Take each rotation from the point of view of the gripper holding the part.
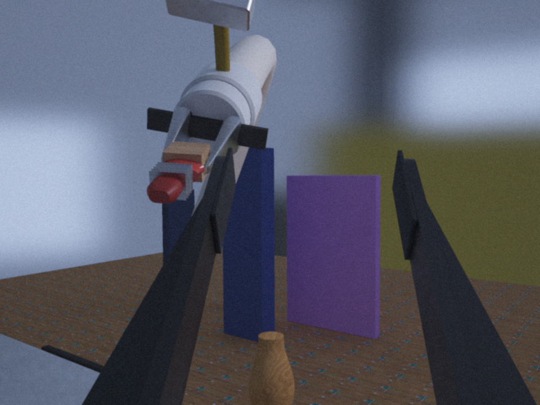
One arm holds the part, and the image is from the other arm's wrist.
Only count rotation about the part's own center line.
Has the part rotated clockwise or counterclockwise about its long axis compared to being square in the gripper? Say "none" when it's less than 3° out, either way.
clockwise

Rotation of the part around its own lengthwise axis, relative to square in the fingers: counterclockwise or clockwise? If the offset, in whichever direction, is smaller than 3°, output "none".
clockwise
